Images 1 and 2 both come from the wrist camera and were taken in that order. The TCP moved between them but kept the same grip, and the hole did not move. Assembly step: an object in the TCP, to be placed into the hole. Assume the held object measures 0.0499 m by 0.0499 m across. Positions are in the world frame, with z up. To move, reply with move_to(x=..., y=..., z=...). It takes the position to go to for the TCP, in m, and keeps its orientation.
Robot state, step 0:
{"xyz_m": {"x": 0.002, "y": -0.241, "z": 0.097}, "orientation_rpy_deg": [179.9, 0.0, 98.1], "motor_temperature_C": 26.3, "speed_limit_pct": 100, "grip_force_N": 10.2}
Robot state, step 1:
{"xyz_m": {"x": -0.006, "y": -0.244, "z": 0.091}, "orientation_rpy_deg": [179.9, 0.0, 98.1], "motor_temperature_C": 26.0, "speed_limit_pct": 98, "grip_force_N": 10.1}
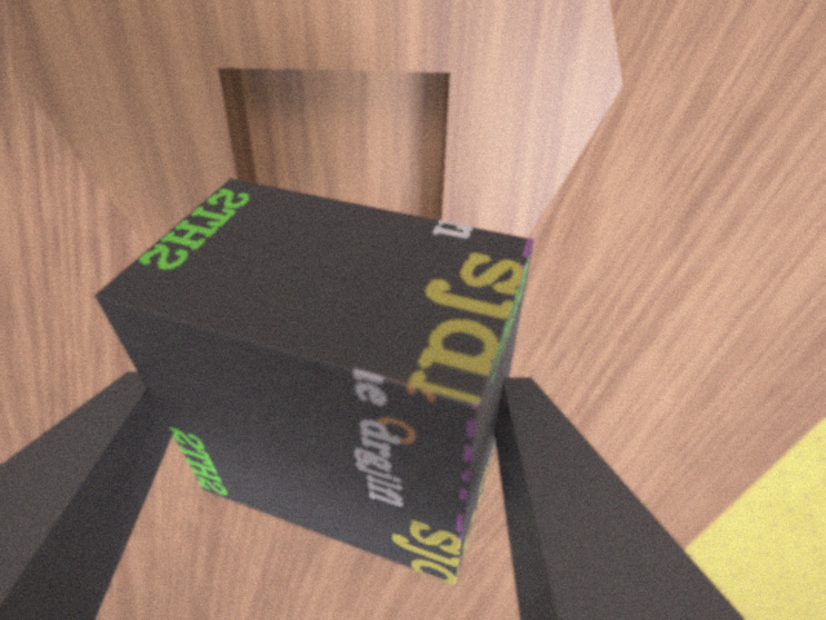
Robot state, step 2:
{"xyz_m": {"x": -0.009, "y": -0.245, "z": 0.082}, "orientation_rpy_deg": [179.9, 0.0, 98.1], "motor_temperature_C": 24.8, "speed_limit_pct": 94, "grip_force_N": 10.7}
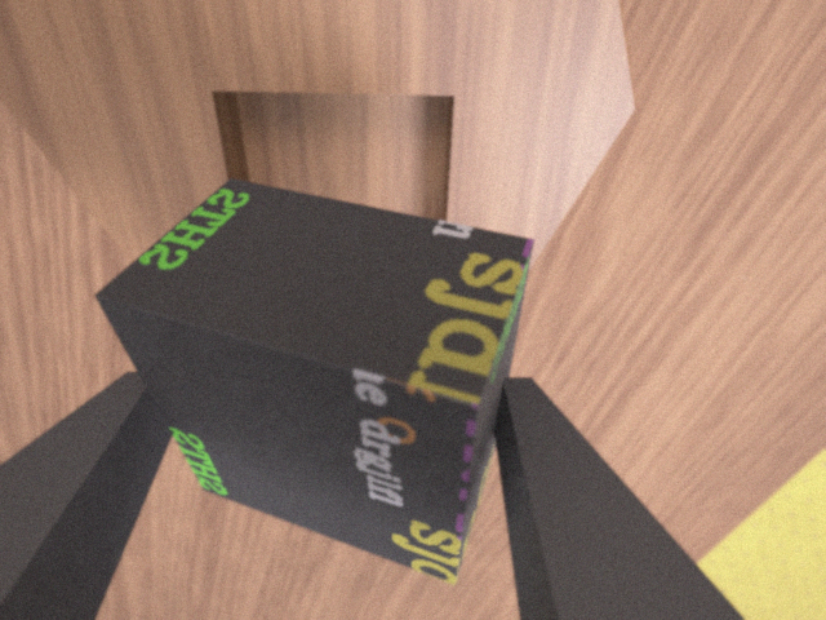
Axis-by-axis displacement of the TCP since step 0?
{"x": -0.011, "y": -0.004, "z": -0.015}
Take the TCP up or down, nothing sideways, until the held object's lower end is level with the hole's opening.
move_to(x=-0.009, y=-0.245, z=0.042)
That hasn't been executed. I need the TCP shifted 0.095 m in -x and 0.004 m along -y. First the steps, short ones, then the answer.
Now at {"x": -0.009, "y": -0.245, "z": 0.082}
Move by {"x": -0.095, "y": -0.004, "z": 0.000}
x: -0.009 - 0.095 = -0.104
y: -0.245 - 0.004 = -0.249
z: 0.082 + 0.000 = 0.082
Answer: move_to(x=-0.104, y=-0.249, z=0.082)
